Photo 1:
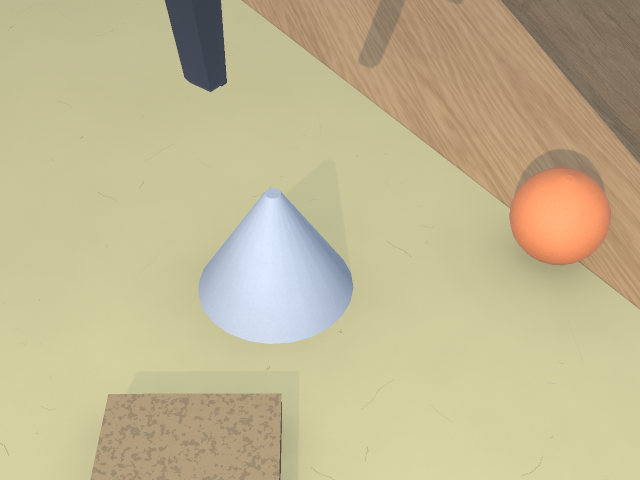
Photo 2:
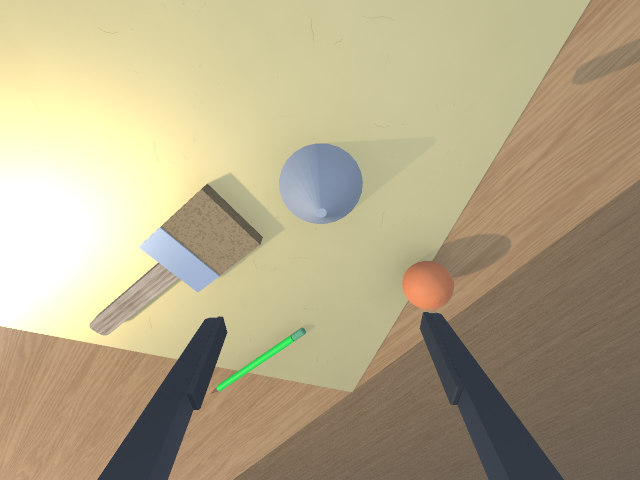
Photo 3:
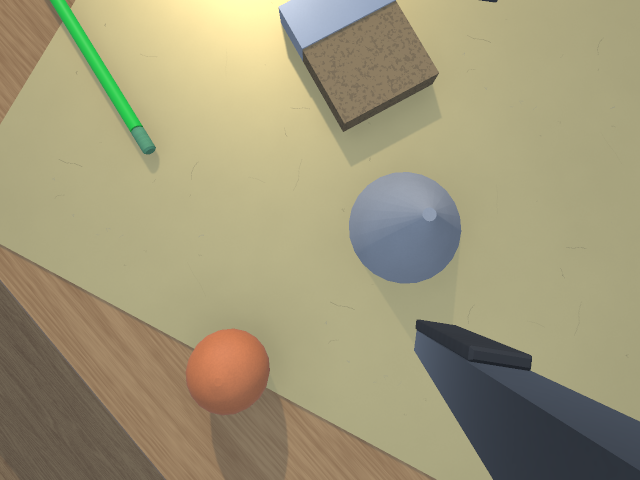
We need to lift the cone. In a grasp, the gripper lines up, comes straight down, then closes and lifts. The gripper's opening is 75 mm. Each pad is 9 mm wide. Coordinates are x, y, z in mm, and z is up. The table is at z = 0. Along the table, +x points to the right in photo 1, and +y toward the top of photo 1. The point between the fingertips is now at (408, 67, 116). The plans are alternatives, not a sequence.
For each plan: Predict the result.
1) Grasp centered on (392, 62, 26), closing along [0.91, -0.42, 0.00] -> It slips out as the fingers close.
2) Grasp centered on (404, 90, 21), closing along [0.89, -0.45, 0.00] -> It slips out as the fingers close.
